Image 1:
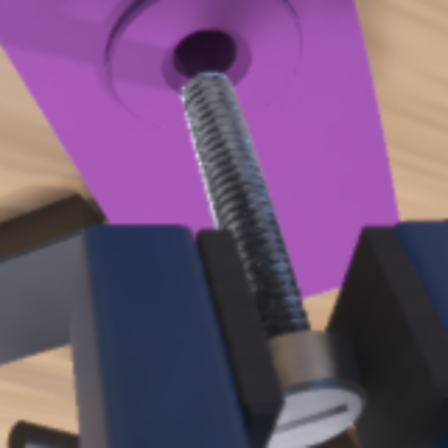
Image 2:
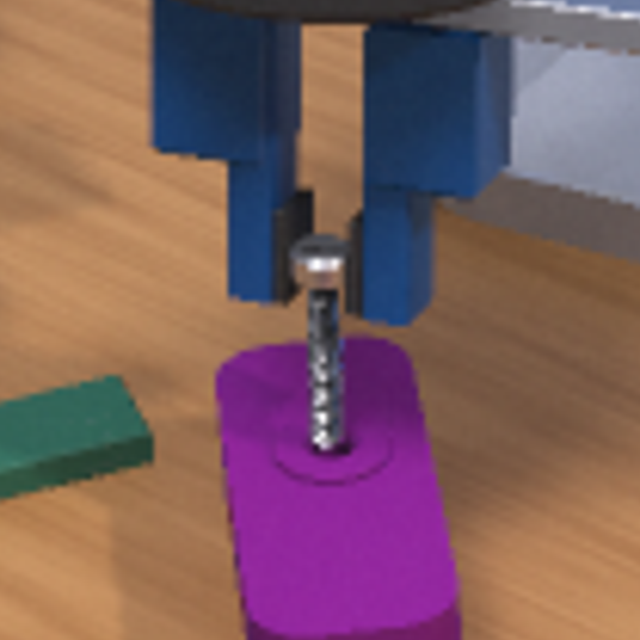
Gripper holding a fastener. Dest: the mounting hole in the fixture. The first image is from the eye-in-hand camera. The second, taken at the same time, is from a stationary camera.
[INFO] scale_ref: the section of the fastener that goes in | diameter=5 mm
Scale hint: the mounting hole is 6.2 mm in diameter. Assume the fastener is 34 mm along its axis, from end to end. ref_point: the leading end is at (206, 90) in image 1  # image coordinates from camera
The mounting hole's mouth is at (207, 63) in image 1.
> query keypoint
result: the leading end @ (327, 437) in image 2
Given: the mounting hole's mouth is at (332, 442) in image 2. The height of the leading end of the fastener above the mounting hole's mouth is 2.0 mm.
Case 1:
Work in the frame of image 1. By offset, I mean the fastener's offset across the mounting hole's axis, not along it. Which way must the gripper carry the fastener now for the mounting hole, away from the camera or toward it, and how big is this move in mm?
Toward the camera, 1.5 mm.
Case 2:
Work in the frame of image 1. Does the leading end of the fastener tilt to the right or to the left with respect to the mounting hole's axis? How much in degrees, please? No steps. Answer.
left, 2 degrees
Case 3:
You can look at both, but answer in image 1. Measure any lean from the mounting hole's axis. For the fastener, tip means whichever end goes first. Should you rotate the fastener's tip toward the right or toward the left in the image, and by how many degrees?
Toward the right, 2°
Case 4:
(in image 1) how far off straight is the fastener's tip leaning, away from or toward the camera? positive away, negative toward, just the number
+2°
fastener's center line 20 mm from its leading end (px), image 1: (257, 262)
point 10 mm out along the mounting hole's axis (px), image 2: (328, 389)
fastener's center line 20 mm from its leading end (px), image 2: (323, 327)
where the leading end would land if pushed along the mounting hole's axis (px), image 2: (328, 448)
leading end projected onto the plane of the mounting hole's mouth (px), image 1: (202, 76)
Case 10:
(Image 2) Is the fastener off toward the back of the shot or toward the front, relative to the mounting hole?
Toward the front
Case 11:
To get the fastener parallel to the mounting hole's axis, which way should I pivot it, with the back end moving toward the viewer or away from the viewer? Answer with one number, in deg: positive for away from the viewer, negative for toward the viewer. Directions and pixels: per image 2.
-1
